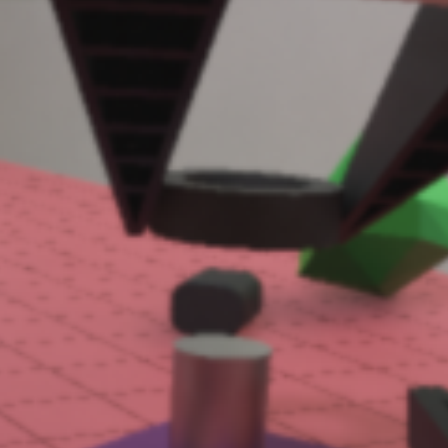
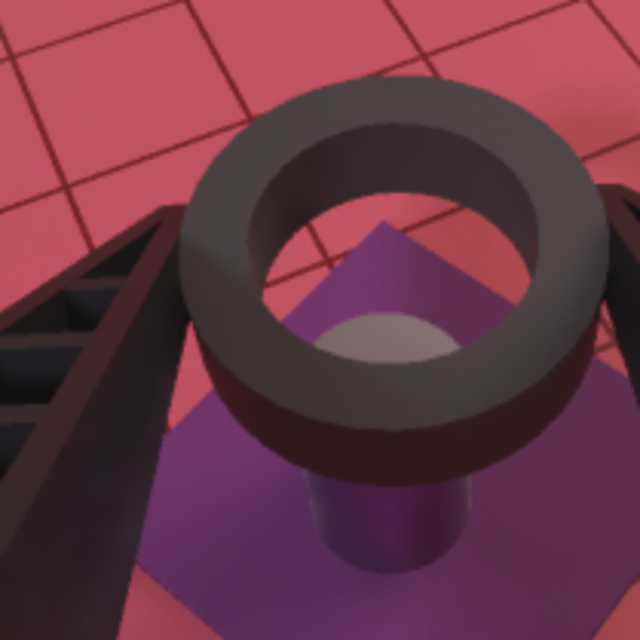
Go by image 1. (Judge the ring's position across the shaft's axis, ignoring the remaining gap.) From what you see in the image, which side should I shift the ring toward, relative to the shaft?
The left

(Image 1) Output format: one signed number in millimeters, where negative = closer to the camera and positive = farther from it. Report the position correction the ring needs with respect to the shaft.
4.1

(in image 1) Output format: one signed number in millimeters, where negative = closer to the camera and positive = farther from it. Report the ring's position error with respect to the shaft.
-4.1
